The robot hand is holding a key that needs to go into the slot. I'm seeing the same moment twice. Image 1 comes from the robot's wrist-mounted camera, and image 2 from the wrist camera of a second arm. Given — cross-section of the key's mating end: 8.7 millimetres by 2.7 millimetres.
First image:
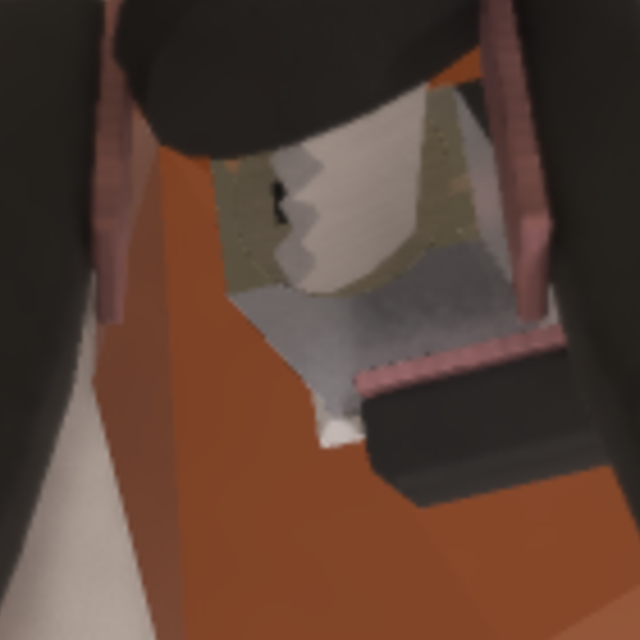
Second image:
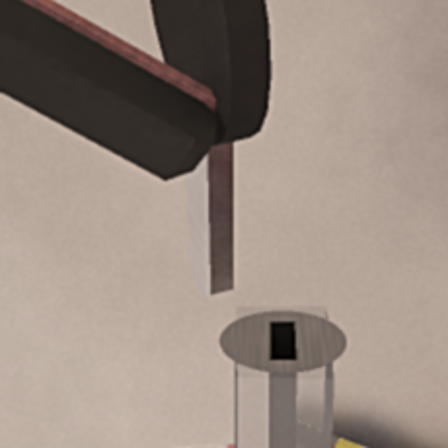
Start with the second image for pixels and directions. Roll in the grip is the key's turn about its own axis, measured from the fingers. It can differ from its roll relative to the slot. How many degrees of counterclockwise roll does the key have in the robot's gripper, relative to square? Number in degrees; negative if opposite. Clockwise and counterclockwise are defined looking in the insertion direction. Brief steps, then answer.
Across its leading end, its midline runs from (198, 289) to (220, 283)
Square in the fingers, that would run from (197, 285) to (221, 287)
So it's rolled about 27° counterclockwise
So: 27
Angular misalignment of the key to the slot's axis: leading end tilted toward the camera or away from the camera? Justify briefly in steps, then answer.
If it were straight, the key would be seen about 63° from end-on
It's seen about 46° from end-on
Its back end leans 63 - 46 = 17° toward the camera, so its leading end points away from the camera
So: away
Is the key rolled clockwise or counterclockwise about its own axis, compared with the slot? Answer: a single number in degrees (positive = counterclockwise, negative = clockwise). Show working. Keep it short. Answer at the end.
Across its leading end, its midline runs from (198, 289) to (220, 283)
Matched to the slot, that would run from (197, 286) to (221, 286)
So it's rolled about 21° counterclockwise
So: 21
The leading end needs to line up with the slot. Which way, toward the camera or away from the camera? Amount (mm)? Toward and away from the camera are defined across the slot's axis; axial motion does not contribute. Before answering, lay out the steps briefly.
The second image: leading end at (209, 286), slot at (282, 340)
The first image: leading end at (339, 264), slot at (340, 188)
Let g be the gap along the axis, d the offset away from the second image's camera, and s the offset to the right in the second image
s ≈ -8.3 mm
In the second image it looks 6.0 mm out along the axis: 0.87 g + 0.49 d + 0.02 s = 6.0
In the first image it looks -2.8 mm across the axis (right is positive): -0.9 d + 0.43 s = -2.8
Solving: g = 7.6 mm, d = -0.9 mm
So: away, 0.9 mm
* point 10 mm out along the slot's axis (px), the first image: (296, 129)
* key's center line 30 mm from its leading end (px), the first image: (347, 34)
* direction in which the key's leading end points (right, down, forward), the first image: [0.07, 0.57, 0.82]
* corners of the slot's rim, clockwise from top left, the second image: (269, 322), (295, 322), (297, 360), (269, 360)
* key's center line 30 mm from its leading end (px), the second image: (204, 61)
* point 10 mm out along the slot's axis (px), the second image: (283, 262)
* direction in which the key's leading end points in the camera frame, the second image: [0.04, 0.71, 0.70]
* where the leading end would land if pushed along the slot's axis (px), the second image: (210, 344)
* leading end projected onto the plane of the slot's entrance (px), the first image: (372, 306)
